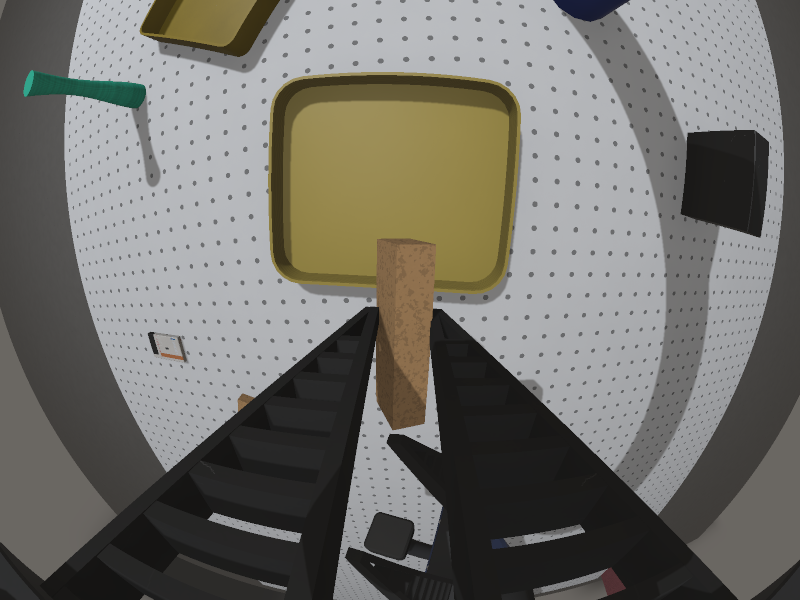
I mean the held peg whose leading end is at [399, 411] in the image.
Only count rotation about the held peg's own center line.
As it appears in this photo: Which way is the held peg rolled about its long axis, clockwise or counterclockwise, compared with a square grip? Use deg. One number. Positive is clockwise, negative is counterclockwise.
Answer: -21.2

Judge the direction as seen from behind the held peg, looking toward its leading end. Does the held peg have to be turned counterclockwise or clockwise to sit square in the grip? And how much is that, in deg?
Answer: clockwise, 21.2°

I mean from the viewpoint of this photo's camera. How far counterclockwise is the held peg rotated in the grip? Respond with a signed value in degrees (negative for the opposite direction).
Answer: 21.2
